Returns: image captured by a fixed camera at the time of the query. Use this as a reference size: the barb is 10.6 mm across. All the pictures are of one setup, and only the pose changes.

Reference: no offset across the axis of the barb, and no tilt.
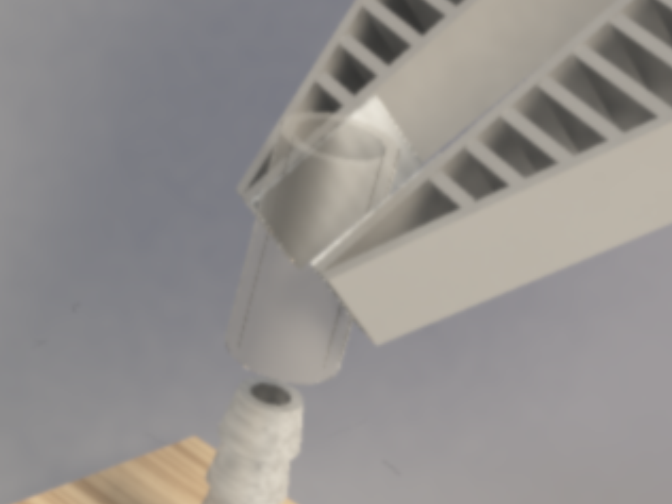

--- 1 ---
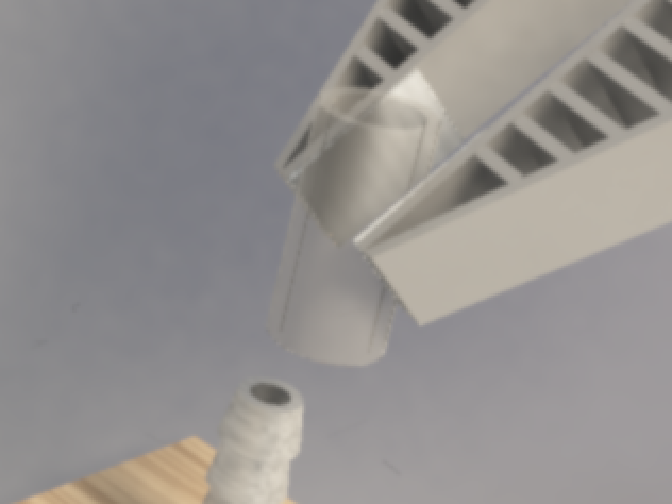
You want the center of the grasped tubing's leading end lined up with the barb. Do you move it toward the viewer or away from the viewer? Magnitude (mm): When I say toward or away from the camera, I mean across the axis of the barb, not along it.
away, 5.0 mm
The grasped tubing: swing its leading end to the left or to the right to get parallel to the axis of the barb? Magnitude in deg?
left, 2 degrees
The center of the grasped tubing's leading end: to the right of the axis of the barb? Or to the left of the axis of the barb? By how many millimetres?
right, 4.6 mm
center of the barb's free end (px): (270, 394)
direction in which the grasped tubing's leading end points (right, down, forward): [-0.15, 0.90, 0.40]

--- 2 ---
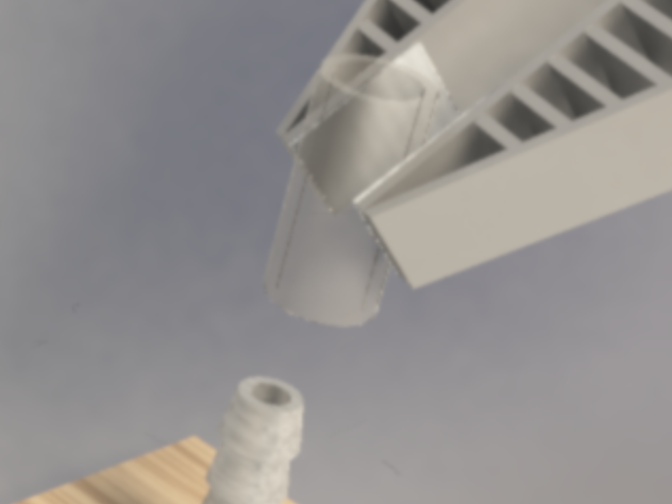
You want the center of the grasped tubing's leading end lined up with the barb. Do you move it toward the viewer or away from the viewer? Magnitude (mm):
toward, 4.6 mm
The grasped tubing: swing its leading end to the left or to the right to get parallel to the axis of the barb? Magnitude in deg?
0 degrees
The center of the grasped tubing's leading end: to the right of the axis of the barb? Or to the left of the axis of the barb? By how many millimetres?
right, 2.6 mm
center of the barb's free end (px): (270, 394)
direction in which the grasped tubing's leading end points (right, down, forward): [-0.16, 0.87, 0.46]

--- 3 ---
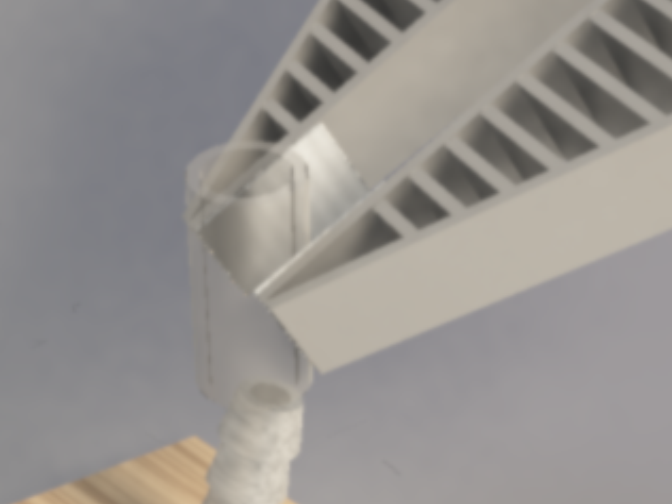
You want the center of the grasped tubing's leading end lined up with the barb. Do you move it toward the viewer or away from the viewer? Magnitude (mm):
away, 2.0 mm
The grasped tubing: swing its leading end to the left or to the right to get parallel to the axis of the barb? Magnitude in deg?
left, 13 degrees
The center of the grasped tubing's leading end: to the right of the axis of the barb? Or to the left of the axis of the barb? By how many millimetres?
left, 2.5 mm
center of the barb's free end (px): (270, 394)
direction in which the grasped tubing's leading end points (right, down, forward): [0.10, 0.83, 0.54]

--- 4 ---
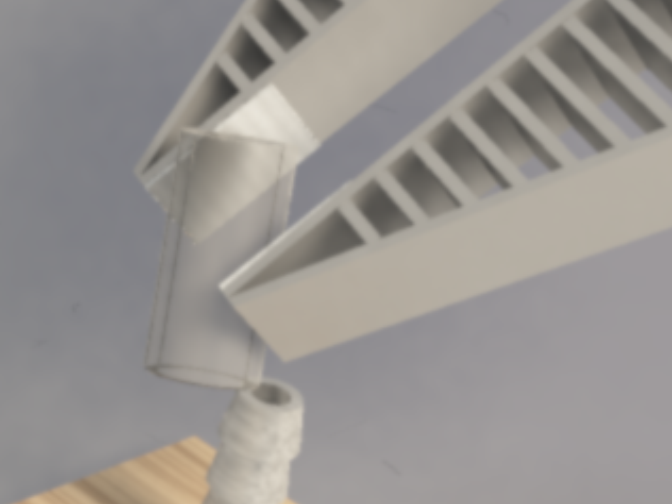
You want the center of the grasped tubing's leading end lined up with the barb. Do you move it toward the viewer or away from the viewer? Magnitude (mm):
away, 5.1 mm
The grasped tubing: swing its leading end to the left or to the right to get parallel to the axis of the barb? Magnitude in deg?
left, 5 degrees
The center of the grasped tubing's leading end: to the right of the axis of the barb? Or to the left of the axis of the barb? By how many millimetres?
left, 8.9 mm
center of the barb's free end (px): (270, 394)
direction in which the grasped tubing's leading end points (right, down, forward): [-0.14, 0.98, 0.12]

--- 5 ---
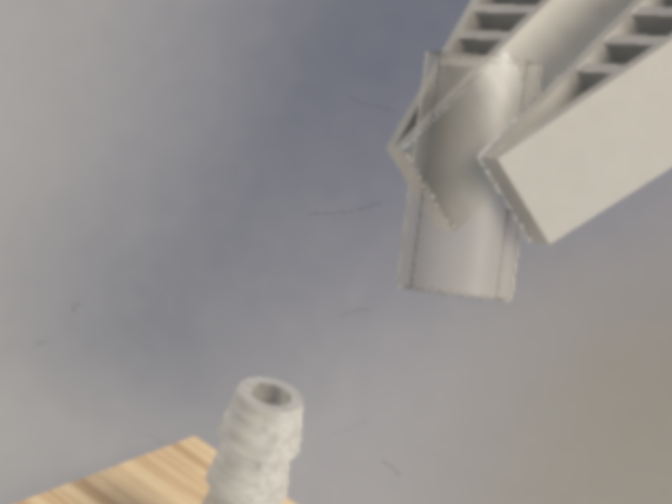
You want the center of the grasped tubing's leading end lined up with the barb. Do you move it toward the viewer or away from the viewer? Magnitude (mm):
toward, 15.4 mm
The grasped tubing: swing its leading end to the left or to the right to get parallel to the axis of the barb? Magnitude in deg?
left, 9 degrees
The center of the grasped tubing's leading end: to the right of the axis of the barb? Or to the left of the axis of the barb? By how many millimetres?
right, 18.3 mm
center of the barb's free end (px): (270, 394)
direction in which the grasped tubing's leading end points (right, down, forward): [-0.12, 0.99, 0.05]

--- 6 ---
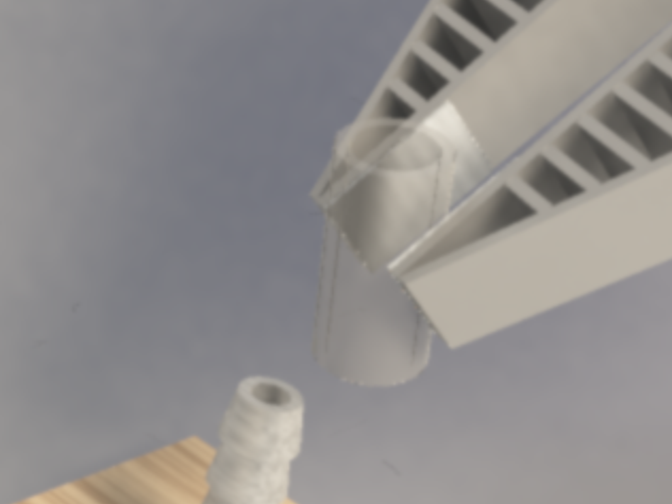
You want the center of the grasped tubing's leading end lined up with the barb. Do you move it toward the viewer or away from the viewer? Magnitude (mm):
toward, 6.6 mm
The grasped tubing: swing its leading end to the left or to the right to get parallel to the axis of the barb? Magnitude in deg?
left, 8 degrees
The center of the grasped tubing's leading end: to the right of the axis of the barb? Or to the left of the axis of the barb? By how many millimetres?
right, 10.4 mm
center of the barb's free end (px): (270, 394)
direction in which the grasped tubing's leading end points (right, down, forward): [-0.01, 0.85, 0.53]

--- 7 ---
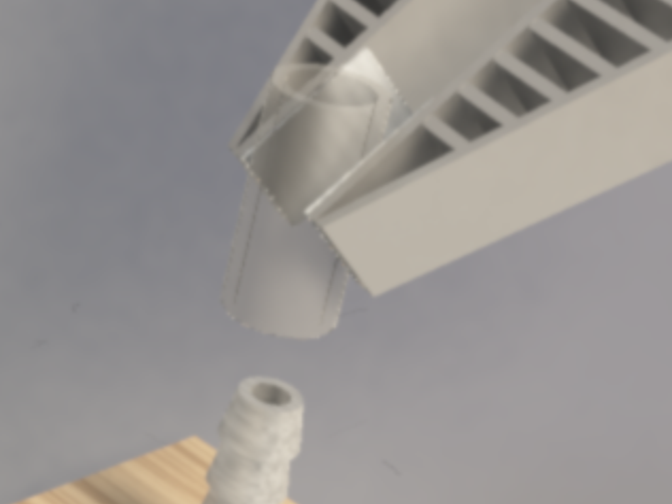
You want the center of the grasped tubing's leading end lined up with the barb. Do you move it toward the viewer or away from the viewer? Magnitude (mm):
away, 1.4 mm
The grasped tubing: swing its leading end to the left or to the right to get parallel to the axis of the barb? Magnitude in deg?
left, 1 degree
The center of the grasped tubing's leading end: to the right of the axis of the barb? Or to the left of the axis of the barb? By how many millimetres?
left, 1.8 mm
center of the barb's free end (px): (270, 394)
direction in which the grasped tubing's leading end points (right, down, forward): [-0.15, 0.89, 0.43]
